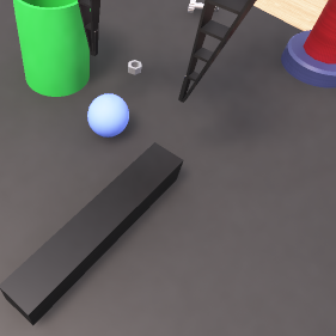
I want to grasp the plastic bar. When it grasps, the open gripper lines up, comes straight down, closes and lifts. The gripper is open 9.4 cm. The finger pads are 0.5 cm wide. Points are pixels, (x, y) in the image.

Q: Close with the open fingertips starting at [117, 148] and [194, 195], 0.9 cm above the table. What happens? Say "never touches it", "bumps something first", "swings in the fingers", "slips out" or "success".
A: success
